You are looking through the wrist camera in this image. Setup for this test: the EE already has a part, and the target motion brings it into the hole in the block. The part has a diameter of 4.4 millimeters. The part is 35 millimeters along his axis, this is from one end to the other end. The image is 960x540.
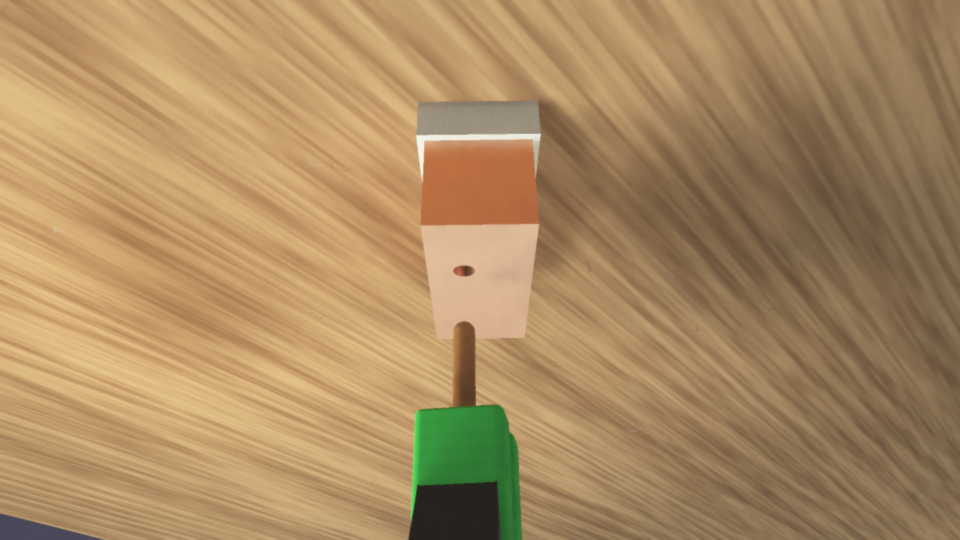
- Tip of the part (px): (464, 322)
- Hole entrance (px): (464, 271)
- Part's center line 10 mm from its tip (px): (464, 368)
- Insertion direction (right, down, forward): [-0.01, -0.86, 0.52]
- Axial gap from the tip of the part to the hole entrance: 12.1 mm
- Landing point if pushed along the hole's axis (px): (464, 271)
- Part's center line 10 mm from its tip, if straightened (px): (464, 368)

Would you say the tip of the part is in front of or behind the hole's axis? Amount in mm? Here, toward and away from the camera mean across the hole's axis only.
0.0 mm
